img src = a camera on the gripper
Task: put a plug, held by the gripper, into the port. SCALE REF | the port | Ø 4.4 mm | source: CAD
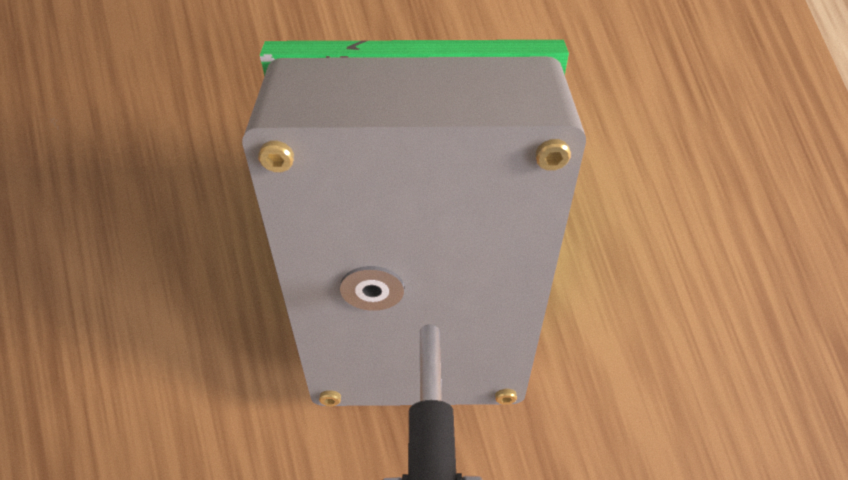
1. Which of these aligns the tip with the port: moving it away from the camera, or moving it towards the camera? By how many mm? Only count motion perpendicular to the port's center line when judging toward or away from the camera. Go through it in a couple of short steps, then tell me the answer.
Tip at x=429, y=328, port at x=372, y=291
Gap along the axis ≈ 11.9 mm
Pushed straight in, it lands at x=428, y=283
Its miss has a component of 8.8 px towards the camera
Scale that way ≈ 2.99 px/mm
Offset = 8.8 / 2.99 = 2.9 mm
=> 2.9 mm away
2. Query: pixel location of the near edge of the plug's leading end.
x=429, y=324
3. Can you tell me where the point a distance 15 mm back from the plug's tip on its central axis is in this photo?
x=430, y=396
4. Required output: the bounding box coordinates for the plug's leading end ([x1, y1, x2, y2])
[422, 324, 436, 332]
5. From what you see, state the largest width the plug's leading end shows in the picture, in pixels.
14
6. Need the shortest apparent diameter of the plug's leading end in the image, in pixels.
8
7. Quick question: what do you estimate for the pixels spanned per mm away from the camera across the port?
3.0
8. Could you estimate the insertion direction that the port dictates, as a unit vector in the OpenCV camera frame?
[-0.01, -0.71, 0.70]
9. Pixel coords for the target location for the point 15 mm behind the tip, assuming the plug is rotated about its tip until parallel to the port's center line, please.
x=431, y=396
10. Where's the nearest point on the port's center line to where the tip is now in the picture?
x=369, y=336
